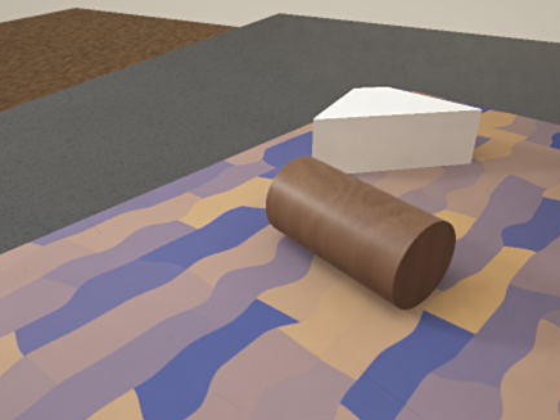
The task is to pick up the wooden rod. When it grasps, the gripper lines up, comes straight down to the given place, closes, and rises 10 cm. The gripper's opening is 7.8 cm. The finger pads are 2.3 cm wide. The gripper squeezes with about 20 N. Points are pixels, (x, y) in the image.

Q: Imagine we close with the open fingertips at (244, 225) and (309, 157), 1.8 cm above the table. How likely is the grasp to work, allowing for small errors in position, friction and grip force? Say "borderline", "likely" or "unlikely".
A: unlikely
